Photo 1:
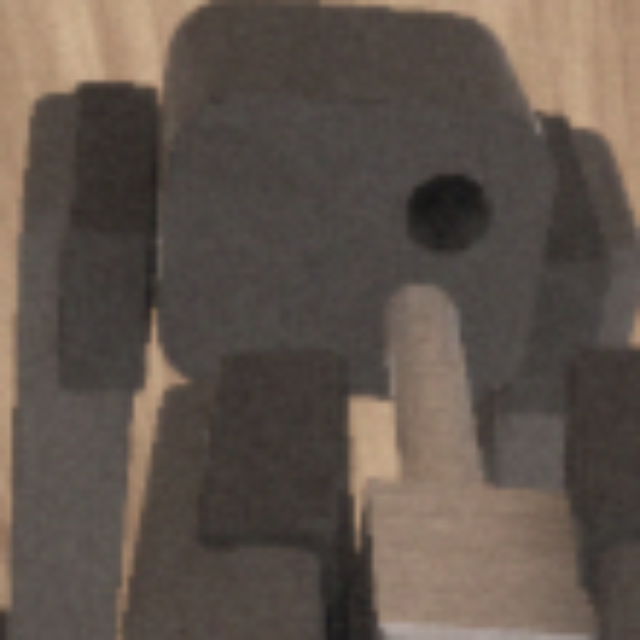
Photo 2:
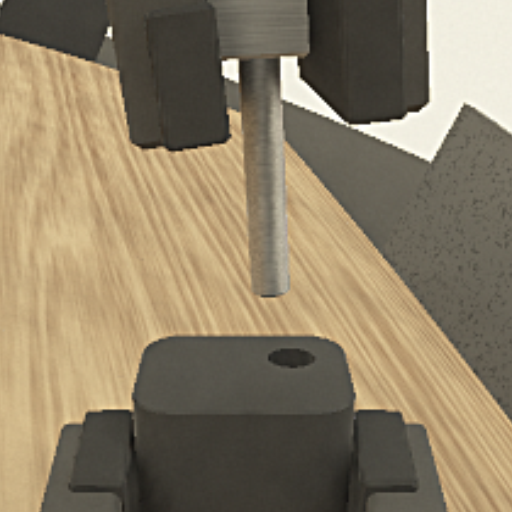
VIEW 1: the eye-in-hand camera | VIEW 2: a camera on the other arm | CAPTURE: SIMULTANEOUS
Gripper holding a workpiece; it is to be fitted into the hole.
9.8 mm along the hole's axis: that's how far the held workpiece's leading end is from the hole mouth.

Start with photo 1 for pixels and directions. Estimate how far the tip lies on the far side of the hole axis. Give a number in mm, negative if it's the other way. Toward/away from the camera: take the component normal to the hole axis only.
1.4

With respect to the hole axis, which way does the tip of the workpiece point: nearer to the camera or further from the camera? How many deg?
further, 0.8°

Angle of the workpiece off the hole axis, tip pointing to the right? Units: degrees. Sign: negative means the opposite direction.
3.2

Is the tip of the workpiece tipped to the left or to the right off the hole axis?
right
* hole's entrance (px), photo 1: [448, 214]
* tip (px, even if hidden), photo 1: [419, 313]
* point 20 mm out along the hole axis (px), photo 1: [492, 355]
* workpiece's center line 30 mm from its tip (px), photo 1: [455, 582]
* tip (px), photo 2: [270, 292]
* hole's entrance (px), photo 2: [291, 357]
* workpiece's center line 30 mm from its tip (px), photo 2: [257, 39]
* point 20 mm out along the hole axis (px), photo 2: [295, 204]
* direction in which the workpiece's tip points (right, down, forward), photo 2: [0.06, 0.85, 0.52]
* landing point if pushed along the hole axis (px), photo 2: [269, 366]
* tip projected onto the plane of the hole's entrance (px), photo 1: [402, 247]

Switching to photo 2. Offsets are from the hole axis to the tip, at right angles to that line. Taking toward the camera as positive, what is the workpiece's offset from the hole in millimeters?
2.8 mm

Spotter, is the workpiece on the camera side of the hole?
Yes
